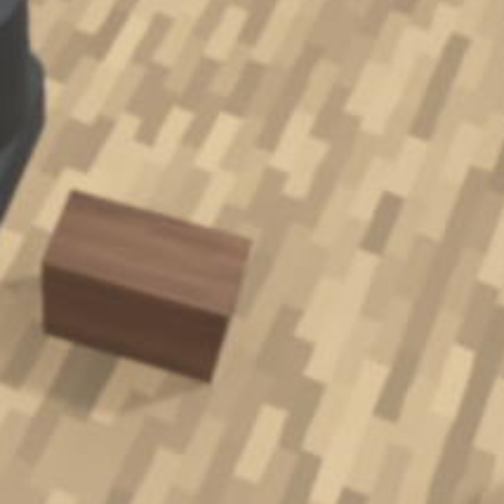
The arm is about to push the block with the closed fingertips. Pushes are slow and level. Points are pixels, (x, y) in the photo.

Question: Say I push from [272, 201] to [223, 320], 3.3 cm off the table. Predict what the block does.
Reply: It slides, and turns clockwise by about 40° (seen from above).
